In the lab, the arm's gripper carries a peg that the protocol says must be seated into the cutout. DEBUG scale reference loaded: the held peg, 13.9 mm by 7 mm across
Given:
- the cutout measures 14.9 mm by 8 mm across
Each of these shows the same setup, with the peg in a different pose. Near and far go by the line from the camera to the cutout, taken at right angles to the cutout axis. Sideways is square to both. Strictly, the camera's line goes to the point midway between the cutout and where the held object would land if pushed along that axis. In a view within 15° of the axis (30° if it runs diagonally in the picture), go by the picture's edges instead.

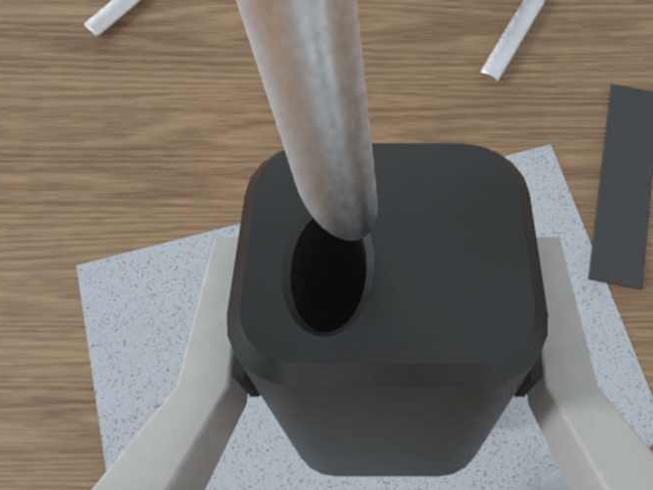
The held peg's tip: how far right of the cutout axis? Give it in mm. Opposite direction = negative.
2
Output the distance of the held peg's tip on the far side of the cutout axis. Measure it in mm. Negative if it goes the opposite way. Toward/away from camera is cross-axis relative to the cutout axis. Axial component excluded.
4
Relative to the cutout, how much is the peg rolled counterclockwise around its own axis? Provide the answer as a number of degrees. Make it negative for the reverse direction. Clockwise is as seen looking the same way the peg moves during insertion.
22
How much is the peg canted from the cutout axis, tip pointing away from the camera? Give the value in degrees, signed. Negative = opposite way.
3
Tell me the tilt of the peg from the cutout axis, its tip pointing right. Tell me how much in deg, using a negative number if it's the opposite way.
3
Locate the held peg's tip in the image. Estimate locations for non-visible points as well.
(335,186)
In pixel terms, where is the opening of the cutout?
(328,263)

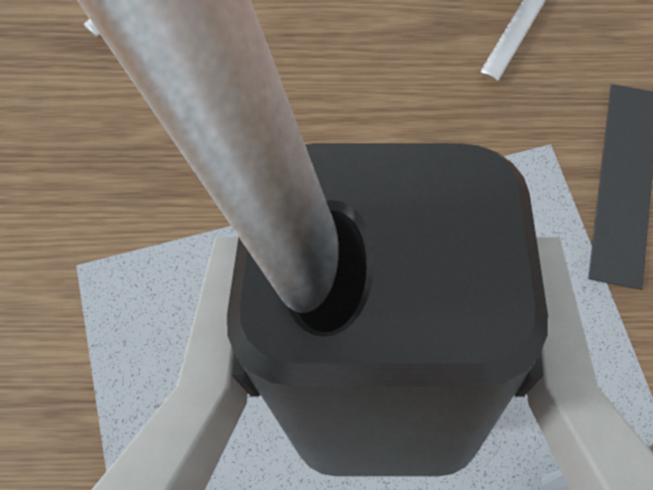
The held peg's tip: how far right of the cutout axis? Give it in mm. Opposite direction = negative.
-2
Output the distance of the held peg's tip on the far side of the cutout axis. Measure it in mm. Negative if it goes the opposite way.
1
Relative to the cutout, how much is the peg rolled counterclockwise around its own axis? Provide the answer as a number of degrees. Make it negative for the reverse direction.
5
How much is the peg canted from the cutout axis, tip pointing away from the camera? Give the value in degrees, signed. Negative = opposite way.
1
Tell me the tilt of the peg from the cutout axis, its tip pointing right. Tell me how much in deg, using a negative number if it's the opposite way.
7
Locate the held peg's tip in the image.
(305,254)
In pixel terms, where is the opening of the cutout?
(328,263)

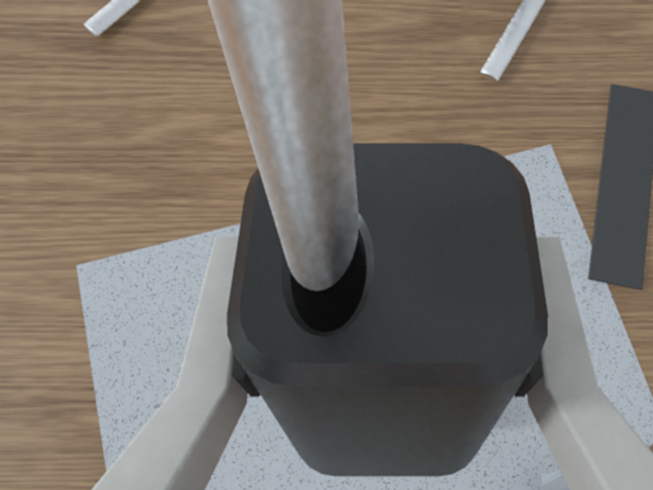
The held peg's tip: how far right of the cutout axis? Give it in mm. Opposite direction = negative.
0
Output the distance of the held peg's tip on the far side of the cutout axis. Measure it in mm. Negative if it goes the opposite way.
0
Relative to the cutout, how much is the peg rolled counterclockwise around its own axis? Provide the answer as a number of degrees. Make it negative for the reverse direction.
0
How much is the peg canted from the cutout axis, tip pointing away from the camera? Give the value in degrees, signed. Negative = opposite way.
0
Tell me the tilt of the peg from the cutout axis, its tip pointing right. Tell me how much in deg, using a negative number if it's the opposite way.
0
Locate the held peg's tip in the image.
(322,230)
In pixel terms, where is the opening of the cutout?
(328,263)

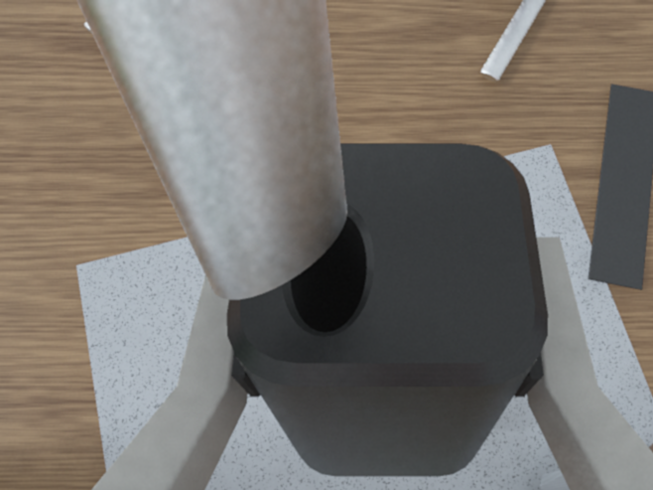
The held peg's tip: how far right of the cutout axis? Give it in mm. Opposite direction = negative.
-4
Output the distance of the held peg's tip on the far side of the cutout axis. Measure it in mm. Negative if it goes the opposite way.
-4
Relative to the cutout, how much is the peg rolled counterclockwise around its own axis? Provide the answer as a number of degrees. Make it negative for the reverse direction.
-42
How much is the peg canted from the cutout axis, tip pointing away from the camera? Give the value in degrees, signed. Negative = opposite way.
-6
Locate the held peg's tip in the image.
(283,249)
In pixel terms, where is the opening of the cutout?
(328,263)

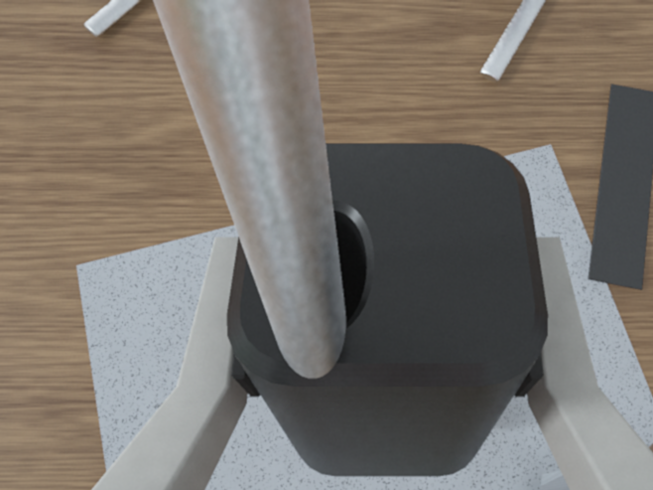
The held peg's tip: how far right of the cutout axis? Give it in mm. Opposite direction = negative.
-3
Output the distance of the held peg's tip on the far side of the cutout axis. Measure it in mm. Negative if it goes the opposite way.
-6
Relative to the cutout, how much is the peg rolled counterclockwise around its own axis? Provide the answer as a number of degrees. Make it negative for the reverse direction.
9
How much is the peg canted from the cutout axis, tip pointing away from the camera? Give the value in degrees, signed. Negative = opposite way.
-3
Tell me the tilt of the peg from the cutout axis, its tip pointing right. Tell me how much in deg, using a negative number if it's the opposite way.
-1
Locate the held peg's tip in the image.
(309,316)
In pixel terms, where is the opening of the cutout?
(328,263)

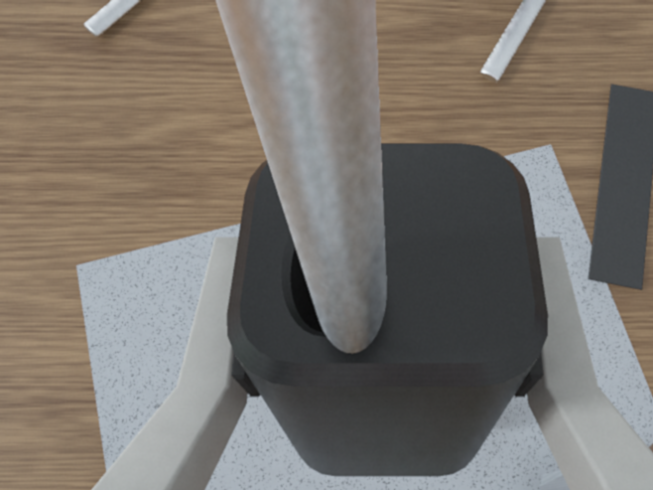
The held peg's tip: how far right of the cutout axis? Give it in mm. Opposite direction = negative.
2
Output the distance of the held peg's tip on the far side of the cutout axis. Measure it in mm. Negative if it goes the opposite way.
-4
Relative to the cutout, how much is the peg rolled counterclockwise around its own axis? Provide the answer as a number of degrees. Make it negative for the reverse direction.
4
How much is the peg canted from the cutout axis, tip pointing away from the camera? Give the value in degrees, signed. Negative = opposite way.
2
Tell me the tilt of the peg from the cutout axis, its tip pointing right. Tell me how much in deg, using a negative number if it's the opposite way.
1
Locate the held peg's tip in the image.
(350,289)
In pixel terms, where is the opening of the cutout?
(328,263)

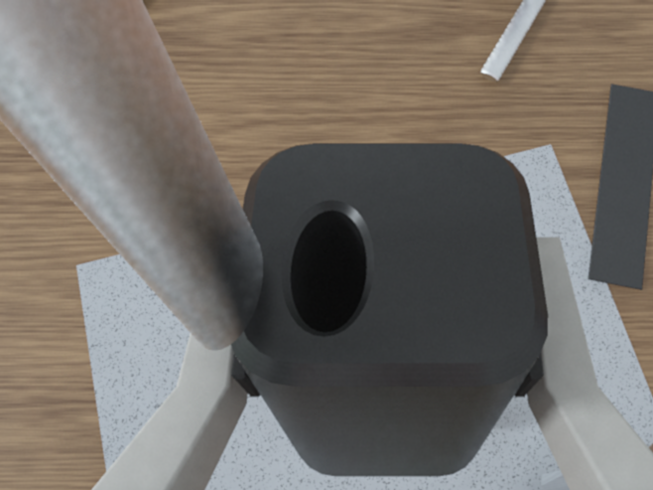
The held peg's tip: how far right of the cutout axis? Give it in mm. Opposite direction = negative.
-10
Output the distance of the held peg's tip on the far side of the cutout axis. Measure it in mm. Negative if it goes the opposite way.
0
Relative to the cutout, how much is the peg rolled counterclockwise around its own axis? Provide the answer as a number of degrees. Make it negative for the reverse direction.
-1
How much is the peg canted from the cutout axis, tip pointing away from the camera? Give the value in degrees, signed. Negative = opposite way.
-2
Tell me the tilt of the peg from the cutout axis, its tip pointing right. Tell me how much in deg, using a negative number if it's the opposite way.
3
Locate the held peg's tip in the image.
(229,288)
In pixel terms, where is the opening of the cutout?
(328,263)

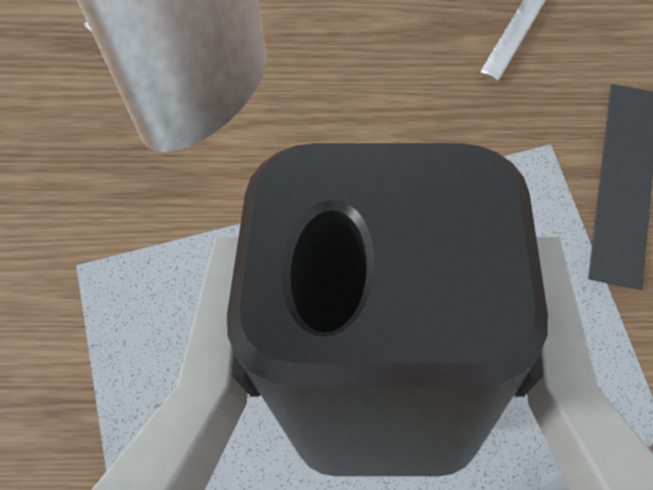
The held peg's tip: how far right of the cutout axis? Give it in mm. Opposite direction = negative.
-6
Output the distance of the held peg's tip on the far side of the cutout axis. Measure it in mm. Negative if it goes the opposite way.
6
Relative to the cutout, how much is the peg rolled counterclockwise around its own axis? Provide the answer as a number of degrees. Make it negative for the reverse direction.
-23
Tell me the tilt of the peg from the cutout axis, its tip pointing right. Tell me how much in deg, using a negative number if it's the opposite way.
-3
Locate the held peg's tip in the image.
(209,97)
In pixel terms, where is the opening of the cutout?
(328,263)
